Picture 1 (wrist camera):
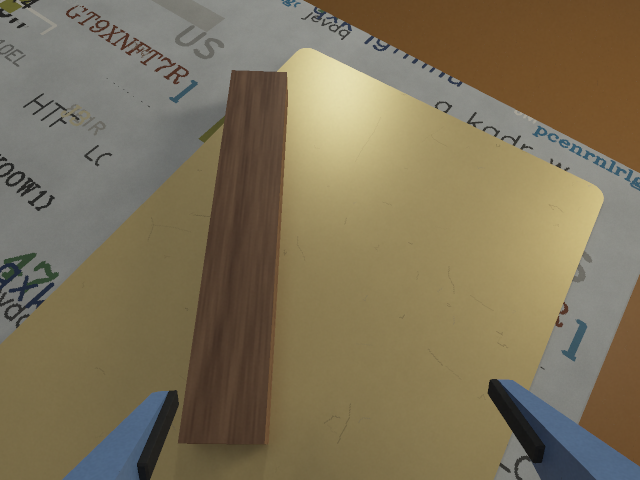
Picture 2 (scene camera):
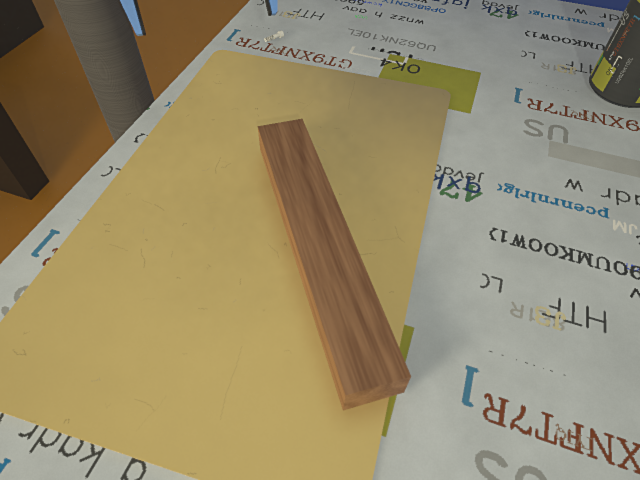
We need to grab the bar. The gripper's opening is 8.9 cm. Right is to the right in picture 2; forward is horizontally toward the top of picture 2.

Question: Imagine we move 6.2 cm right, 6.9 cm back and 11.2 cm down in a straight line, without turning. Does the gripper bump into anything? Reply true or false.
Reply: false
